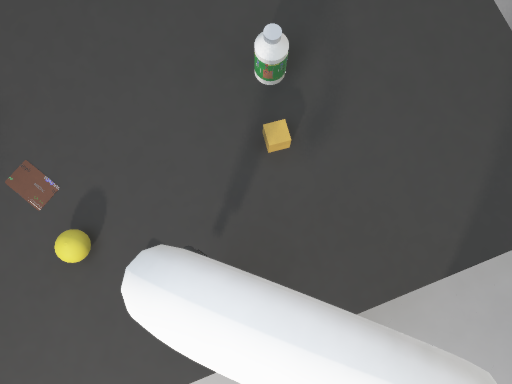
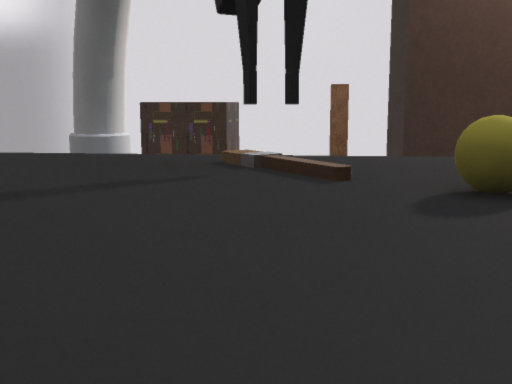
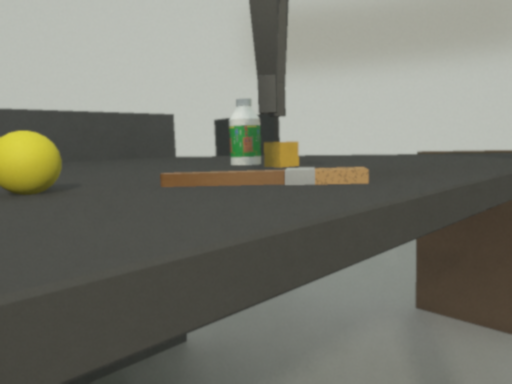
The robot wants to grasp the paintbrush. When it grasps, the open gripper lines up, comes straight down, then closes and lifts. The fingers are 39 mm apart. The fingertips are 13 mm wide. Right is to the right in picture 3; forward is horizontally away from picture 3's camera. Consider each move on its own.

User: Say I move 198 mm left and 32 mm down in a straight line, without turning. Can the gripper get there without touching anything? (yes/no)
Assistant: no

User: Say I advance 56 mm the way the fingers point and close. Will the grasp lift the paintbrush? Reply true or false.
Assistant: true

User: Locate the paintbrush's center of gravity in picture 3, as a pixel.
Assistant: (275, 176)

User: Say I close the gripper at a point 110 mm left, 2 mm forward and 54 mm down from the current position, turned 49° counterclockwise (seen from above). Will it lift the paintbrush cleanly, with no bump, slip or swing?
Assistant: No

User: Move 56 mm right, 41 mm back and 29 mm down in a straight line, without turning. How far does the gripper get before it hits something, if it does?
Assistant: All the way

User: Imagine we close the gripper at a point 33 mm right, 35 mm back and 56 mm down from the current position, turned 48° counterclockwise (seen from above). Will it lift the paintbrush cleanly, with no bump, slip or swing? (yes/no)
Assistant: no

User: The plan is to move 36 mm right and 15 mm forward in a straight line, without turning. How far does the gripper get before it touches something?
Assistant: All the way

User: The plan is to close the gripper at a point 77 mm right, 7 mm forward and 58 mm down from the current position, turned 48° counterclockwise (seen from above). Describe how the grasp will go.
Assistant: It slips out as the fingers close.

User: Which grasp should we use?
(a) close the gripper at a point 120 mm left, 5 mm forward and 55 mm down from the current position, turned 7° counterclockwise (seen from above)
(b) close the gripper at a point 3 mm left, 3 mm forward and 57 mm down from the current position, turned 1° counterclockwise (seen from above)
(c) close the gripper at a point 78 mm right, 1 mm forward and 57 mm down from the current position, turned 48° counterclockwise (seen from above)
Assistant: (b)

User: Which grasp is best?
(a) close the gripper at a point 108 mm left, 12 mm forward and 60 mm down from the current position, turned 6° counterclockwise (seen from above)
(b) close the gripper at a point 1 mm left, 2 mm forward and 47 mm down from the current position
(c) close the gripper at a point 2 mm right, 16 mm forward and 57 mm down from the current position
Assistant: (a)
